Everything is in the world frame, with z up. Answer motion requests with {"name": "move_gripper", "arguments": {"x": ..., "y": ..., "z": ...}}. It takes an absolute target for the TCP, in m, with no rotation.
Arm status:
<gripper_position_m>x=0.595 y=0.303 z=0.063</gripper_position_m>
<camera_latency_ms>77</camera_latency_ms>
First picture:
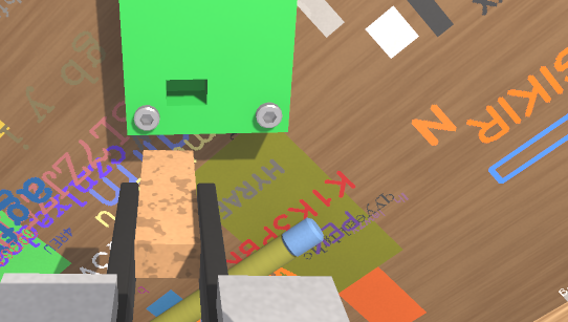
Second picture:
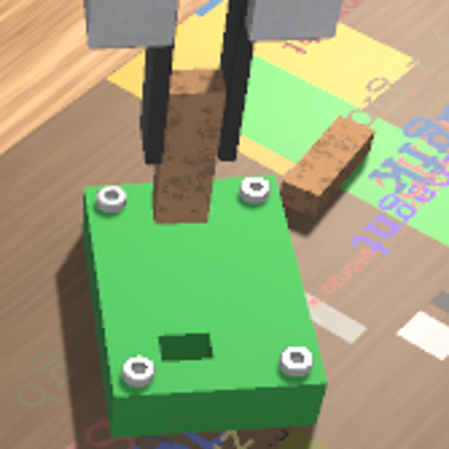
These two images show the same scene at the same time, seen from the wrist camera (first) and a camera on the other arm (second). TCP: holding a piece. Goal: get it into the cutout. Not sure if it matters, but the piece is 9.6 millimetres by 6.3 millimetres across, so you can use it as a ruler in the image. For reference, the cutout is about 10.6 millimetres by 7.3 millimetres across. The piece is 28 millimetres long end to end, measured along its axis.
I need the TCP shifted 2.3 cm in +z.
{"name": "move_gripper", "arguments": {"x": 0.595, "y": 0.303, "z": 0.086}}

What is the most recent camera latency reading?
77 ms
